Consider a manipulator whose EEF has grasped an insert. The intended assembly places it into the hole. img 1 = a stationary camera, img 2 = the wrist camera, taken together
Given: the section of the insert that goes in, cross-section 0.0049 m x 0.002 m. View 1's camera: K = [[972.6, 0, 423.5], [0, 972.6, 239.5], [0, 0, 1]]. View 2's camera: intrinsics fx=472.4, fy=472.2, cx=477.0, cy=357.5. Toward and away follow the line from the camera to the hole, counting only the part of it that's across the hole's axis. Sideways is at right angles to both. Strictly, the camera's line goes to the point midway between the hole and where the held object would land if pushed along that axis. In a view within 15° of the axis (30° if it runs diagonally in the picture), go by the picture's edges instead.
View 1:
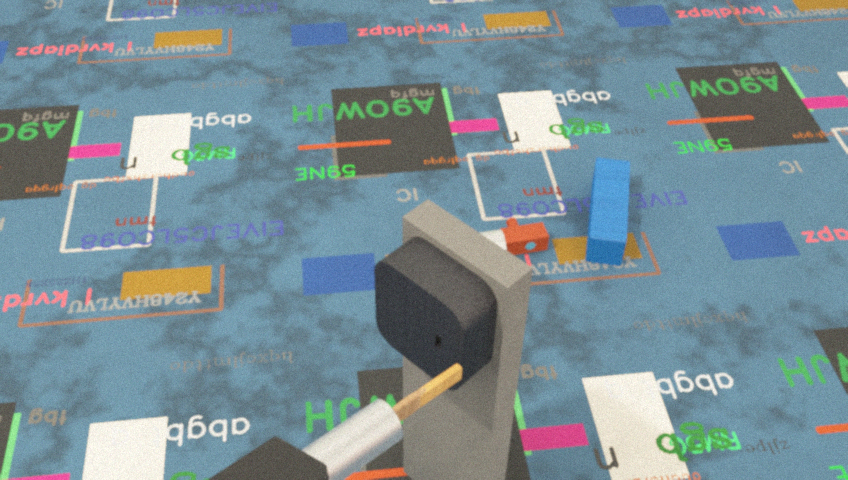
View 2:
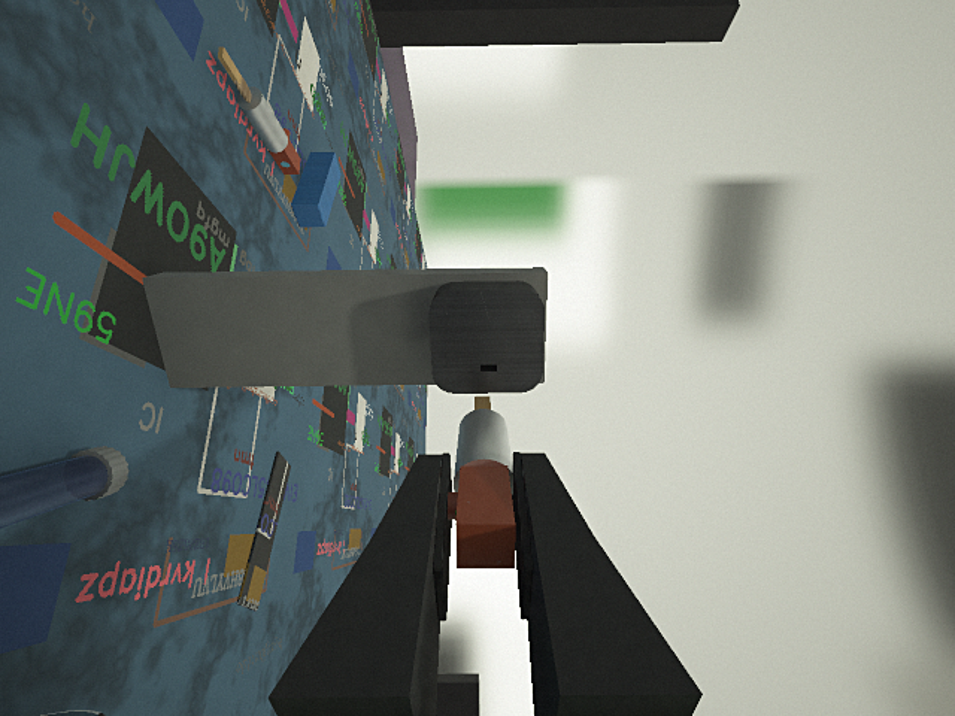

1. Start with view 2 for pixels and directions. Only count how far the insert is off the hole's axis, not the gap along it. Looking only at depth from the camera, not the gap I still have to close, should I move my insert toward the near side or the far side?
Toward the near side.
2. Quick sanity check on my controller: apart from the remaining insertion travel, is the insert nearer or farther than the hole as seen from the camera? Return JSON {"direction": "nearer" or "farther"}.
{"direction": "farther"}
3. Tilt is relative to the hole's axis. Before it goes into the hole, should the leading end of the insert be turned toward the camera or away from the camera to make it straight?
toward
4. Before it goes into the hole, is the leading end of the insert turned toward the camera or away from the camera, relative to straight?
away
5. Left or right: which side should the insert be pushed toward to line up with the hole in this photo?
right
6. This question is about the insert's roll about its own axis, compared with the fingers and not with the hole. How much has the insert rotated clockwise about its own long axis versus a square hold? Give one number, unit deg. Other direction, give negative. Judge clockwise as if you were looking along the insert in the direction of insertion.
0
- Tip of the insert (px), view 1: [459, 370]
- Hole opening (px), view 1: [438, 342]
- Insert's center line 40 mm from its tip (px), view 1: [341, 452]
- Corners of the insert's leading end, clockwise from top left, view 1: [457, 363], [462, 367], [461, 378], [456, 374]
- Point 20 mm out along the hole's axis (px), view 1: [386, 383]
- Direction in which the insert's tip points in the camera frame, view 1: [0.76, -0.45, 0.47]
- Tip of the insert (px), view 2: [482, 399]
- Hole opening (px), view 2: [488, 368]
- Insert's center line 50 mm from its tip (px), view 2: [484, 474]
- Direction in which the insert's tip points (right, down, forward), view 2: [0.00, -0.25, 0.97]
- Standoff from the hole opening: 2 mm
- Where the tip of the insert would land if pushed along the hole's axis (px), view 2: [482, 396]
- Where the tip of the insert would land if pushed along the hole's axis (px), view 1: [464, 366]
